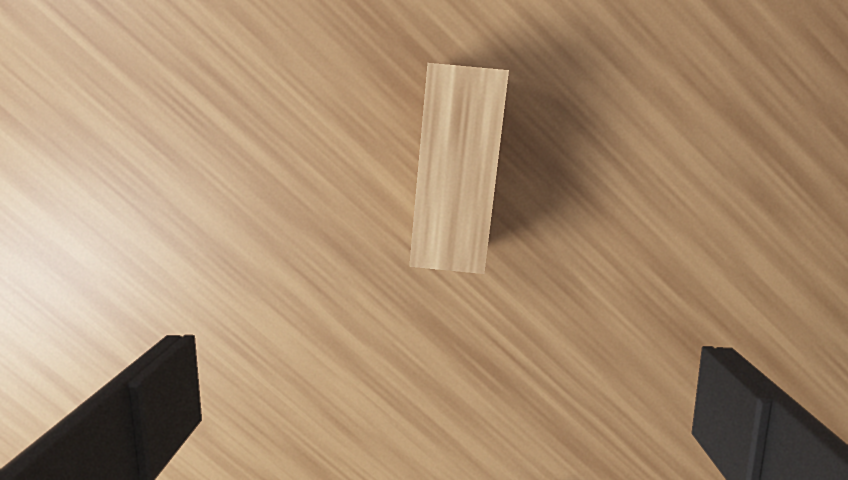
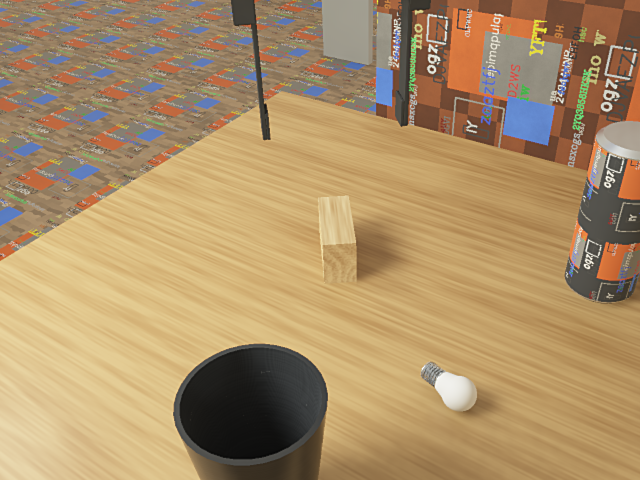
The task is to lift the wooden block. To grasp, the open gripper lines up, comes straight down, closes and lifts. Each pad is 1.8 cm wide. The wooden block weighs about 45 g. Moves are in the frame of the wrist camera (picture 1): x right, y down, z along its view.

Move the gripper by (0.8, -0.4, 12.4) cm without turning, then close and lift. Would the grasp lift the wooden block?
No.

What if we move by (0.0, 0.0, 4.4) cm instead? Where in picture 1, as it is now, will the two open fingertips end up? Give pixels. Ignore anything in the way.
(263, 338) and (616, 346)
